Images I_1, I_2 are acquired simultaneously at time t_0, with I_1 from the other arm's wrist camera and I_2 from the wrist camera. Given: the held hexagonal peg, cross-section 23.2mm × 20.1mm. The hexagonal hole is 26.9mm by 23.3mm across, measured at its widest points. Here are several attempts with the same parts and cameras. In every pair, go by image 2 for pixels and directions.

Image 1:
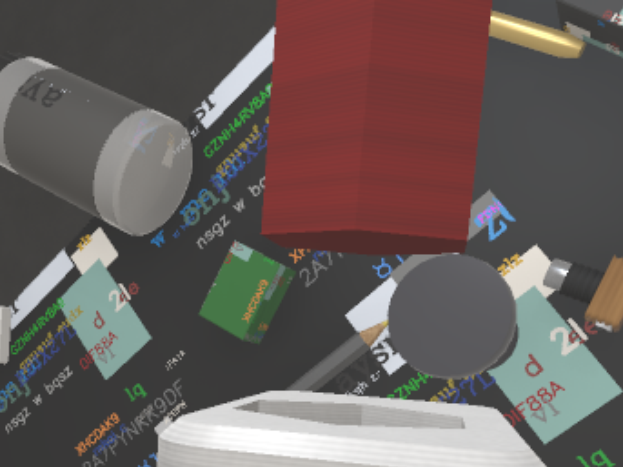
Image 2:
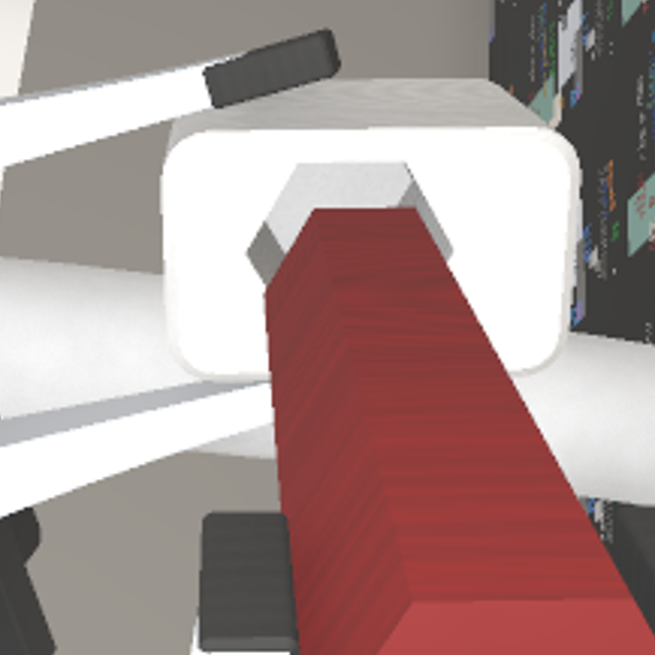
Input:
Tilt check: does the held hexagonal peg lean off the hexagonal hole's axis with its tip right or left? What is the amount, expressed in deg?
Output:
0.0°
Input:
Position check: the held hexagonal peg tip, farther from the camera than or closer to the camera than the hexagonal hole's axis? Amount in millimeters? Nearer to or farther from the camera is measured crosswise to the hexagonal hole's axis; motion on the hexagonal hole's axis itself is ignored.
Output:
0.0 mm
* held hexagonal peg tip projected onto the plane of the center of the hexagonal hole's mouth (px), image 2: (350, 252)
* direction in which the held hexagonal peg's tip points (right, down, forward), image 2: [-0.01, -0.35, 0.94]

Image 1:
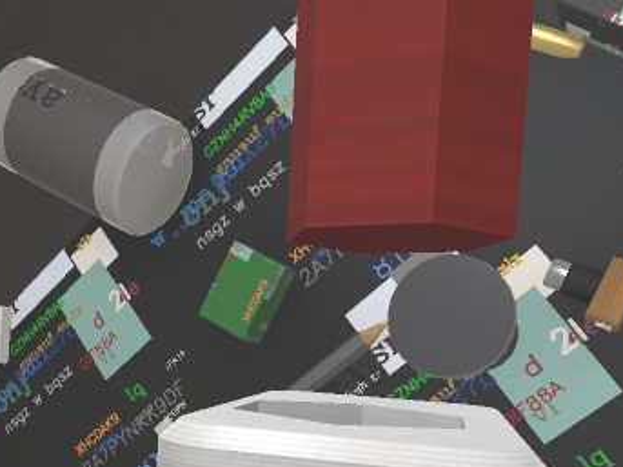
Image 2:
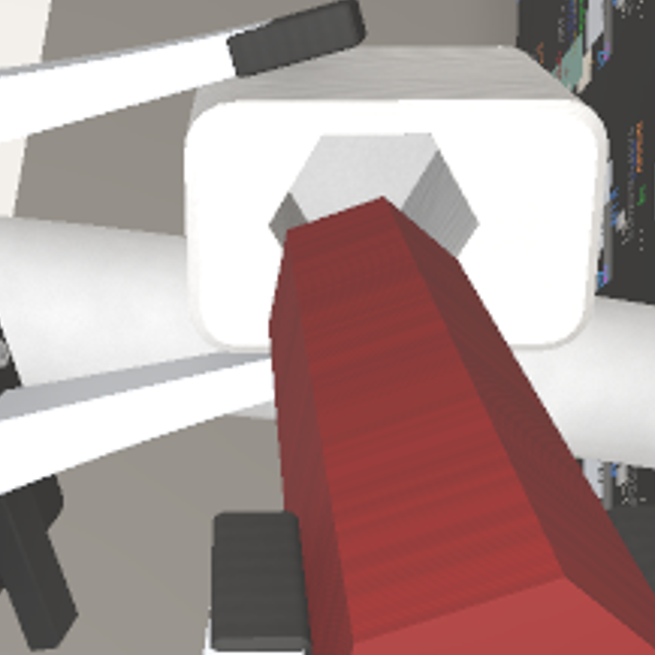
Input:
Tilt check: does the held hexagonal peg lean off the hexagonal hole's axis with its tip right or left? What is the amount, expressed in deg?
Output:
left, 1.5°
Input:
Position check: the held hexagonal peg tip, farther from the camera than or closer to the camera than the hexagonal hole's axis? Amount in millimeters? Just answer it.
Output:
farther, 2.2 mm
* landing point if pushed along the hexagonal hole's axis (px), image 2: (352, 247)
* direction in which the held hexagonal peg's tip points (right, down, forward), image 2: [-0.01, -0.35, 0.94]
